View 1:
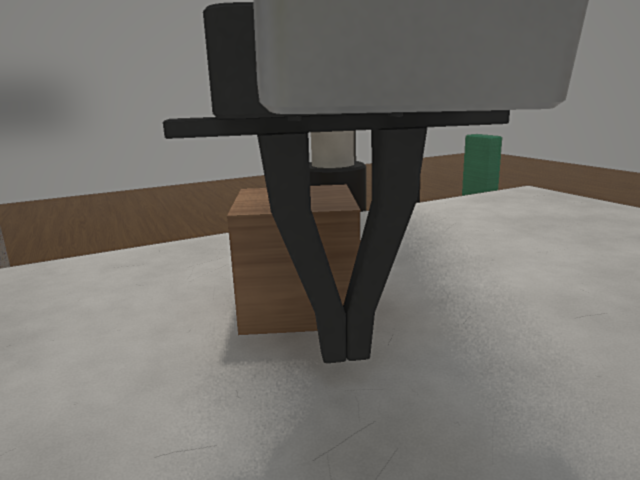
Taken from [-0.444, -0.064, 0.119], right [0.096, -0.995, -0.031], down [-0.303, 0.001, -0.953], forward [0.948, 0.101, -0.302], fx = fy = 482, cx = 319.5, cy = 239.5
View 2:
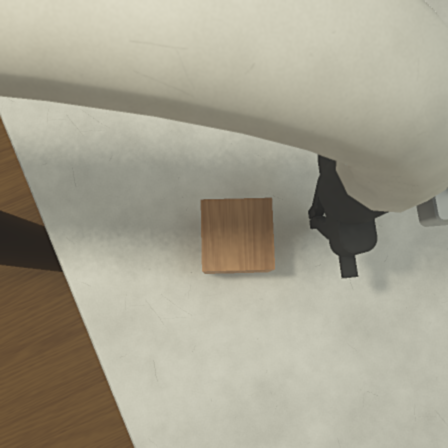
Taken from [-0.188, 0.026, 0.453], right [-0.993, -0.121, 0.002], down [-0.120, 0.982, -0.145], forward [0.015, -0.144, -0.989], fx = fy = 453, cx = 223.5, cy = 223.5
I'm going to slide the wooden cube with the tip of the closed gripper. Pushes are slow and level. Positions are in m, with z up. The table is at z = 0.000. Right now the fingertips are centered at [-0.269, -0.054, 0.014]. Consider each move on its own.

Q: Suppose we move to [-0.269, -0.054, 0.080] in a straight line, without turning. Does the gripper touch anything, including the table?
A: No.

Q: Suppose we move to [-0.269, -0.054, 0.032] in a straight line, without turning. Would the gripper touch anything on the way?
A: No.

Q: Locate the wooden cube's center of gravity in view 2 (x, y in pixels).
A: [236, 238]
